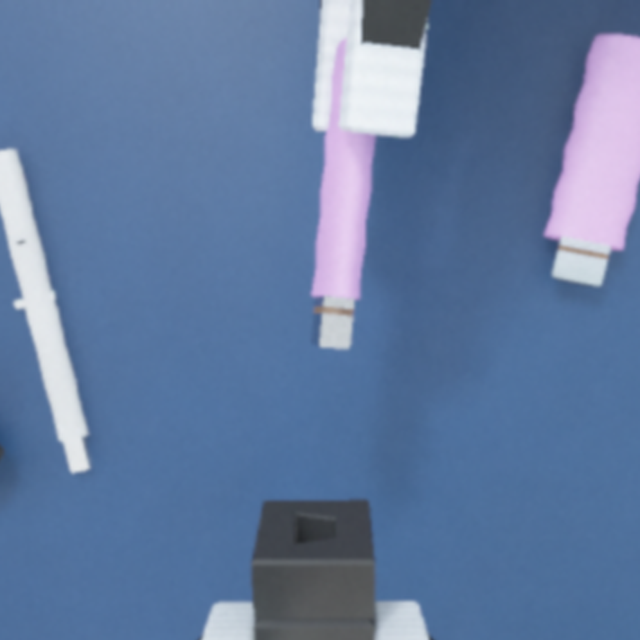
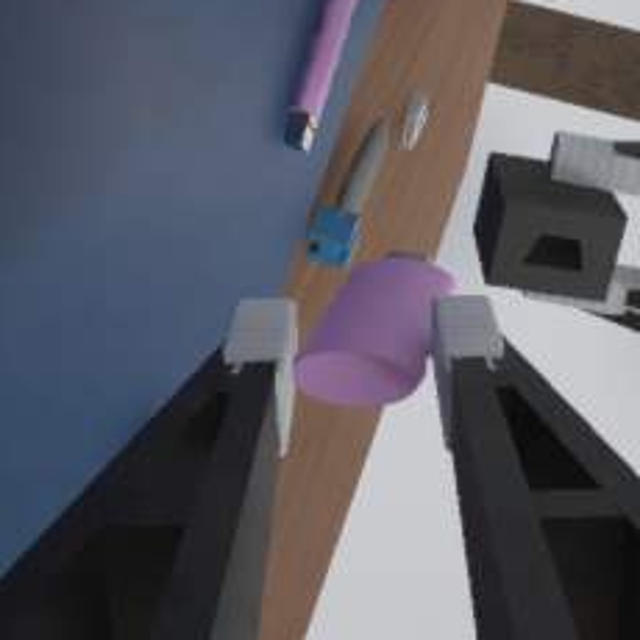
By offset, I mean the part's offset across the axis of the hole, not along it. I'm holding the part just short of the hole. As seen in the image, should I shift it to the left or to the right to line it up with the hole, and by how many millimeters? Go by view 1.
To the left, 2.5 mm
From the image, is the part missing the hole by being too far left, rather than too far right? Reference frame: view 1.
No
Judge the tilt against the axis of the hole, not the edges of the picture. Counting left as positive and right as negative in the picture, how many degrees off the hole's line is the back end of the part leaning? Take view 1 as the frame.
-6.0°
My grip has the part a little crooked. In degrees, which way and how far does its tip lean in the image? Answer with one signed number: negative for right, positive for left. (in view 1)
6.0°
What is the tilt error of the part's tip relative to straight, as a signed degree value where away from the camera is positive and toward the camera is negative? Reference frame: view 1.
-11.5°
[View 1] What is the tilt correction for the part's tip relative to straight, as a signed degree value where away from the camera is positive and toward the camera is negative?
+11.5°
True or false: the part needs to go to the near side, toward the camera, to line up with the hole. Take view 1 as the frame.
True
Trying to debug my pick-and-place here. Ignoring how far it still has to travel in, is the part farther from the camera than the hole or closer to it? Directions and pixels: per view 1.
Farther
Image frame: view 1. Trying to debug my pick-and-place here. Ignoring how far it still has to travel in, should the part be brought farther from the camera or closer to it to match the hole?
Closer
